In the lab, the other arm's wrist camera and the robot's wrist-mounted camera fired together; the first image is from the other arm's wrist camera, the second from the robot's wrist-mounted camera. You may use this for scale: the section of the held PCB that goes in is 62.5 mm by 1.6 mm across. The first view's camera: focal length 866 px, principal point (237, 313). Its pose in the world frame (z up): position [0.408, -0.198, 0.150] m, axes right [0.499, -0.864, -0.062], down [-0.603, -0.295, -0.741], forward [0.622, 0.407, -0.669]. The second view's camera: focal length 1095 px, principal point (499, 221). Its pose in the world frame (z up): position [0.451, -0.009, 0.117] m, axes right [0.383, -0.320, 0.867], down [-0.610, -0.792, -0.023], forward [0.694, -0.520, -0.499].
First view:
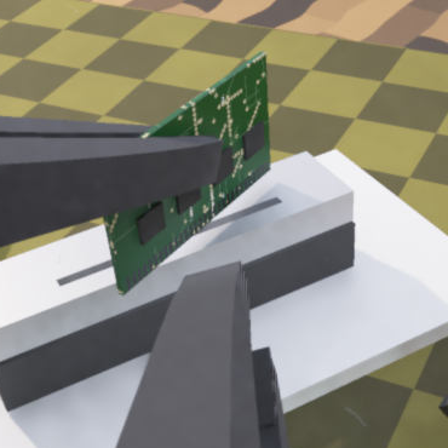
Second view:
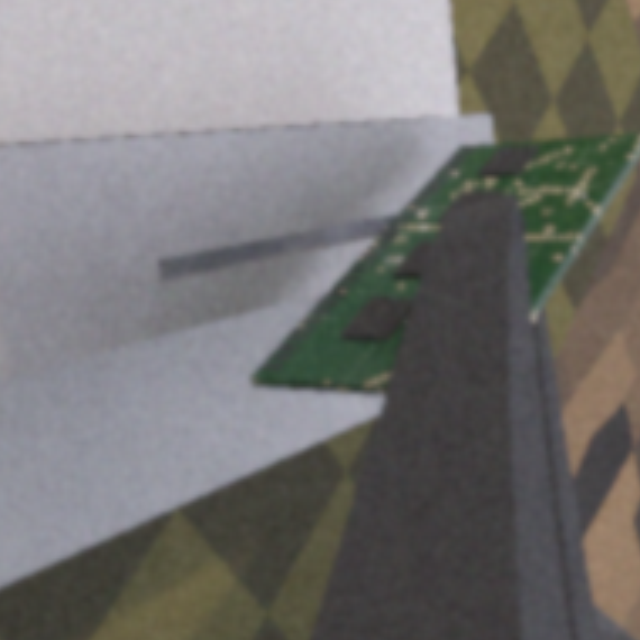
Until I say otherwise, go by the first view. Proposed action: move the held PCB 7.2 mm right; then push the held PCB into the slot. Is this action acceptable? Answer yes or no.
No. That move goes the wrong way. Twist the held PCB 25.5 deg clockwise, as seen from its rear end. Shift the held PCB 7.2 mm left. Then guide it straight in.
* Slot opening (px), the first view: (173, 239)
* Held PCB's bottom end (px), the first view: (200, 227)
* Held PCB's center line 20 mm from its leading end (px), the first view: (193, 160)
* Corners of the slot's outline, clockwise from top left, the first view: (55, 279), (276, 196), (282, 202), (59, 286)
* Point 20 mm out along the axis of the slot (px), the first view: (164, 173)
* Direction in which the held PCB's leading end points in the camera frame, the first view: [0.06, 0.74, 0.67]
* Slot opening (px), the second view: (325, 238)
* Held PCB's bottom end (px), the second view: (369, 249)
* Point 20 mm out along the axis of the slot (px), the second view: (440, 235)
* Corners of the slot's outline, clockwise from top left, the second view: (158, 259), (442, 204), (443, 222), (161, 285)
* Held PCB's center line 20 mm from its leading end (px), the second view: (483, 248)
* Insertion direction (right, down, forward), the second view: [-0.87, 0.02, 0.50]
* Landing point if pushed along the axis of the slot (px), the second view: (355, 249)
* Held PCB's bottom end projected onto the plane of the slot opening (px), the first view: (201, 235)
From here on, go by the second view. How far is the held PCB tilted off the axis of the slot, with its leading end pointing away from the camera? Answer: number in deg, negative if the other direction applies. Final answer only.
0.0
